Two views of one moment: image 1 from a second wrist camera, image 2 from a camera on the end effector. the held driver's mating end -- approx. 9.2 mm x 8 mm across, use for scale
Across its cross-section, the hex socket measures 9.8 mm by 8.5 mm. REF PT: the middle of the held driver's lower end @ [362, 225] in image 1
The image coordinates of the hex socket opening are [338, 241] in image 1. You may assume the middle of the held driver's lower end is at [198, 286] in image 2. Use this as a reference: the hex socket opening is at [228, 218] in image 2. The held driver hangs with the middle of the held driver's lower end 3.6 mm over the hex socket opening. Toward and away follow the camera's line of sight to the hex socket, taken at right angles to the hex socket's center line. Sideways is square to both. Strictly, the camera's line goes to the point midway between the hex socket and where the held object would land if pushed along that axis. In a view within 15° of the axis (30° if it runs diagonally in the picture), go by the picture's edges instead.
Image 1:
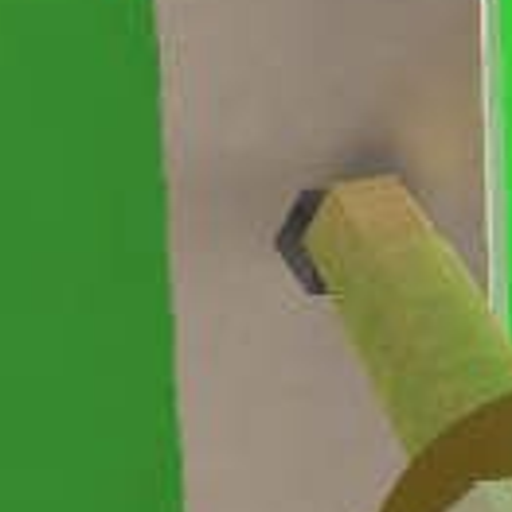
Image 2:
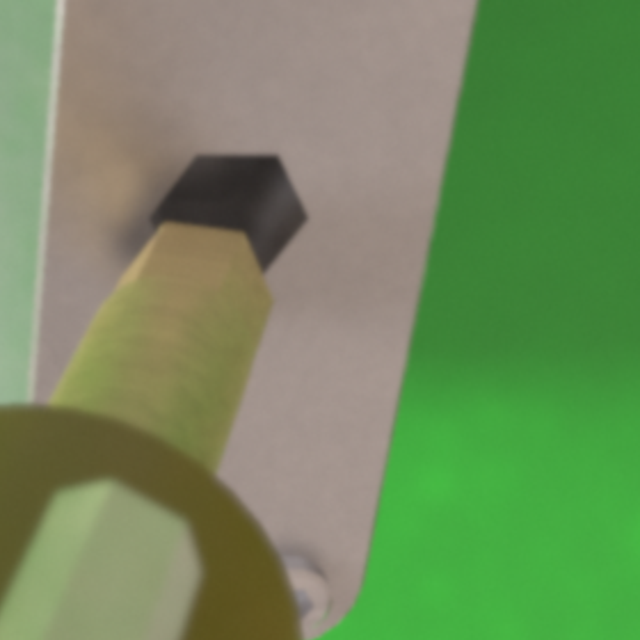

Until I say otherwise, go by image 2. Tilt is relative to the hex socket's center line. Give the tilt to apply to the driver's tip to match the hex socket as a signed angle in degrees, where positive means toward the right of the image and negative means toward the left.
-15°
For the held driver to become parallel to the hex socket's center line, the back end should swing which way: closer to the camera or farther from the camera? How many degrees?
Farther, 13 deg
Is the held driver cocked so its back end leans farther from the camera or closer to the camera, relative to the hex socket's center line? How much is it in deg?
Closer, 13 deg
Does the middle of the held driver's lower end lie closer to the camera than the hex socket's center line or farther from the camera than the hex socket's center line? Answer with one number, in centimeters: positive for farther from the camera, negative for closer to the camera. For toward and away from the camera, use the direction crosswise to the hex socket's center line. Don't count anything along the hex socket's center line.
0.16
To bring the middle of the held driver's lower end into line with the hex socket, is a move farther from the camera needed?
No
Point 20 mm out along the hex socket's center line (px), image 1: [311, 364]
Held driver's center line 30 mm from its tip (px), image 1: [490, 451]
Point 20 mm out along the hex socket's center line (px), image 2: [297, 390]
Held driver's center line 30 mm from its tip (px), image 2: [96, 519]
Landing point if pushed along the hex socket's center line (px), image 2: [188, 258]
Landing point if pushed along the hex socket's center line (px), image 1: [366, 206]
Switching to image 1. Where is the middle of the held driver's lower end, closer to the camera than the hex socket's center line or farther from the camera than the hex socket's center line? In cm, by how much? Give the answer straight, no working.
Closer, 0.32 cm
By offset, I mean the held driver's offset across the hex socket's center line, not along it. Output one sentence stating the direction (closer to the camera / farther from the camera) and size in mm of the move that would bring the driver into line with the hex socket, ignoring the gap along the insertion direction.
Move it 3.2 mm farther from the camera.
